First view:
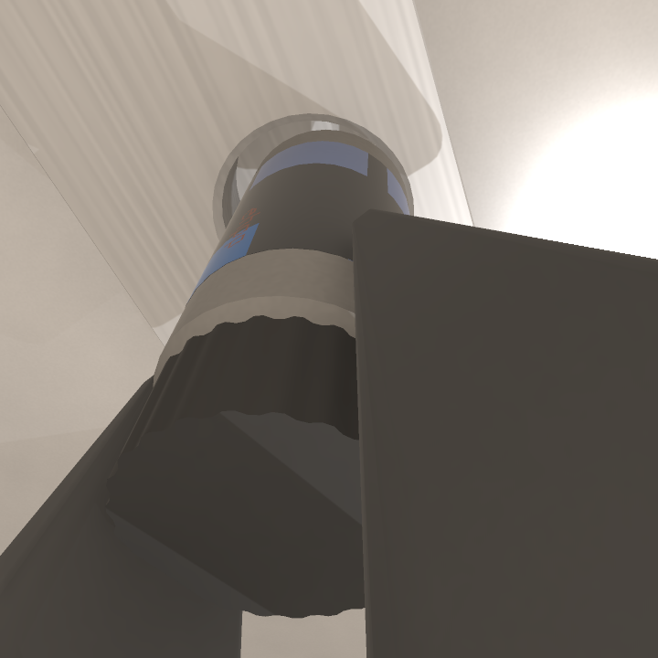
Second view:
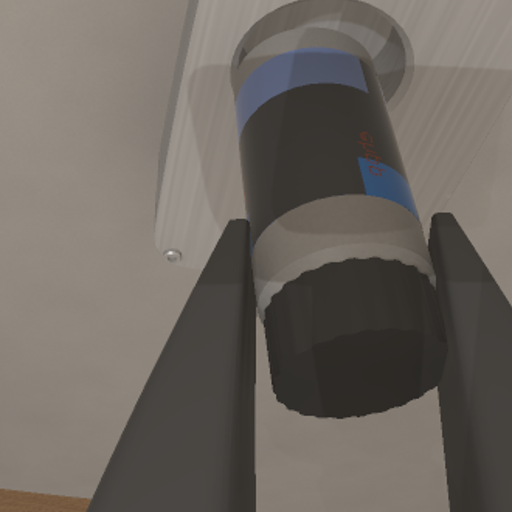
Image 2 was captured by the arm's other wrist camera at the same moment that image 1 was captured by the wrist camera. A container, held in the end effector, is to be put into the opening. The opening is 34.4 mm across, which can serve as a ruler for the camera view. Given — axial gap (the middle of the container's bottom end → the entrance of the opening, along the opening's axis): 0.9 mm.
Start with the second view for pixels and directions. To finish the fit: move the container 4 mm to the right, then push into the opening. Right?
Not yet. Swing the container's back end 3° to the left, pivoting on its leading end. Then make that move, and push it straight in.
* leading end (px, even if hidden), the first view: (328, 206)
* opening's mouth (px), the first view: (313, 218)
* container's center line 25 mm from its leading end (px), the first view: (316, 273)
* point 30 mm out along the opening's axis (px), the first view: (304, 301)
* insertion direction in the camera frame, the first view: [0.02, -0.56, 0.83]
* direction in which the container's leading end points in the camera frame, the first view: [0.07, -0.57, 0.82]
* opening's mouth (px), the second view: (322, 73)
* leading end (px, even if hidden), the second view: (303, 78)
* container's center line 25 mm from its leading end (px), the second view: (320, 165)
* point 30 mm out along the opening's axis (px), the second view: (337, 177)
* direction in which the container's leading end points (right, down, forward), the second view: [-0.19, -0.85, 0.49]
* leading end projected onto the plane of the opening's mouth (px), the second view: (303, 75)
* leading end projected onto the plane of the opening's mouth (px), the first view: (328, 204)

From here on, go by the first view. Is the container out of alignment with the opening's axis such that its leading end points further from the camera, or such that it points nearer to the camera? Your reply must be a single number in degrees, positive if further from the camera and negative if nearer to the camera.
-1

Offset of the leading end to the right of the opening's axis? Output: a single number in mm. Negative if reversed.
3

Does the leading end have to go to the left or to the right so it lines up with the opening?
left

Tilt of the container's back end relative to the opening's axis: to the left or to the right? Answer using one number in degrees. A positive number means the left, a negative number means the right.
3

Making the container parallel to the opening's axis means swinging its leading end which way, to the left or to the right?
left
